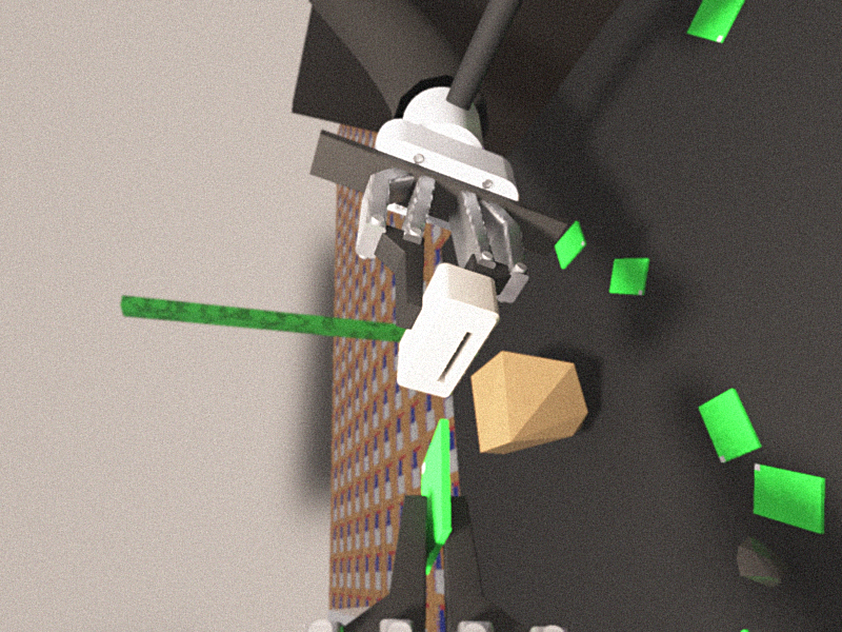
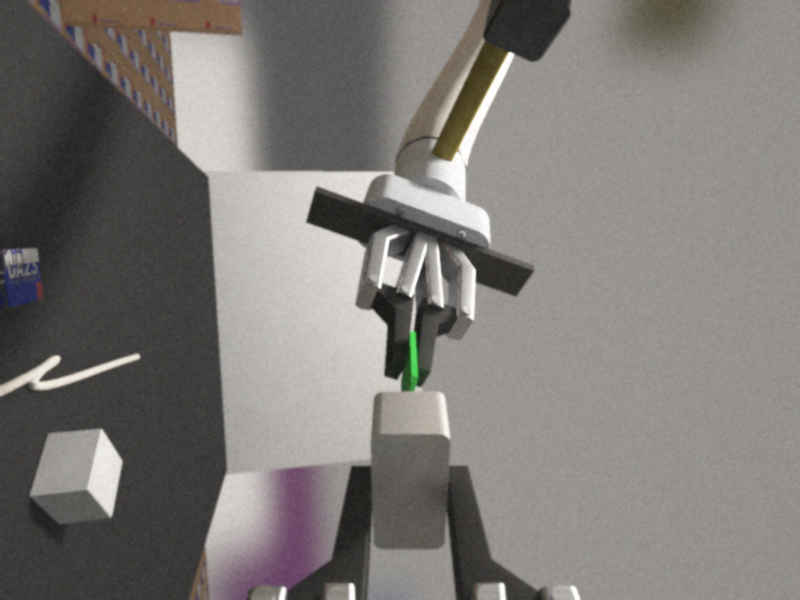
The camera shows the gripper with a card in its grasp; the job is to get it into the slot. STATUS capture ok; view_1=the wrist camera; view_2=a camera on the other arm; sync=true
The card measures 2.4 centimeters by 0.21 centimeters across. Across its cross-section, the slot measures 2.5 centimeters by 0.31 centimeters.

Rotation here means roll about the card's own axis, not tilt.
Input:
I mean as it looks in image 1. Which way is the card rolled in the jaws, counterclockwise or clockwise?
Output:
Clockwise
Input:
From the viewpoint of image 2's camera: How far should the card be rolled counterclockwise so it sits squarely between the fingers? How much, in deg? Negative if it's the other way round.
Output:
-12
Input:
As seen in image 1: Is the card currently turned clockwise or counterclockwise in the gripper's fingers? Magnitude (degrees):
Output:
Clockwise, 12 degrees
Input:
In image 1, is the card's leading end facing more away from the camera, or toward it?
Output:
Away
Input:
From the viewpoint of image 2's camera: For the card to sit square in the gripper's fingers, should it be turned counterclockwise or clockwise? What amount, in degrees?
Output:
Clockwise, 12 degrees
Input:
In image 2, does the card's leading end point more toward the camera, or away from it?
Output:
Toward
